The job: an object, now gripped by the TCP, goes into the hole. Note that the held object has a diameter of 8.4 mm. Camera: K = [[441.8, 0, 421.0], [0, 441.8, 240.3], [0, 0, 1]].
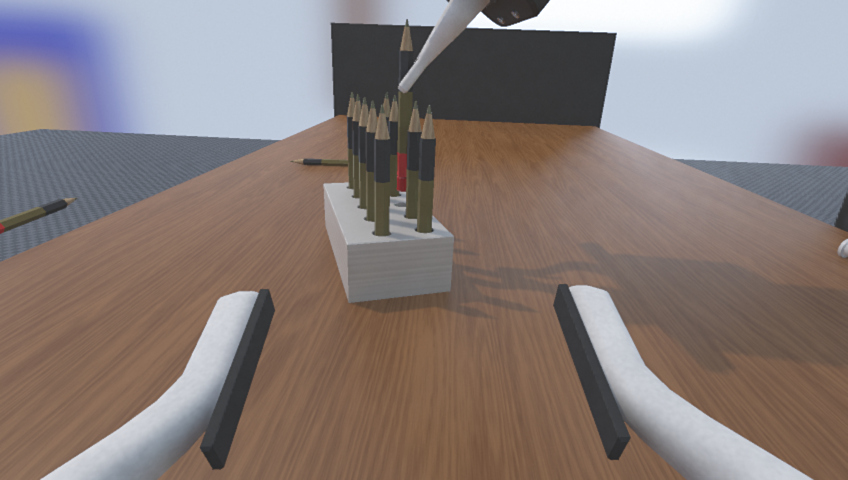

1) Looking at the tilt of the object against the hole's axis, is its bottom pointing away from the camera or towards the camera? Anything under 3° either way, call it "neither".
neither

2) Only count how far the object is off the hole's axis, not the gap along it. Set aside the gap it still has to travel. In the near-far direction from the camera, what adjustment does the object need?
Move it farther from the camera.

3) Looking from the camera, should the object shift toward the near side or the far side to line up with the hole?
Far side
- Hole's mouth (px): (402, 204)
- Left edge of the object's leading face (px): (398, 190)
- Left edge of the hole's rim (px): (394, 204)
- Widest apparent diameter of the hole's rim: 16 px
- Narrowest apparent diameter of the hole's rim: 5 px
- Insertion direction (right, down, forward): [-0.04, 0.93, 0.37]

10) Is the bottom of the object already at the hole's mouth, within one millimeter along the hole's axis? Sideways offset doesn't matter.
No
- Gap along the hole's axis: 10.8 mm
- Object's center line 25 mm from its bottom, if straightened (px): (404, 150)
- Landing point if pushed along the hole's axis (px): (403, 207)
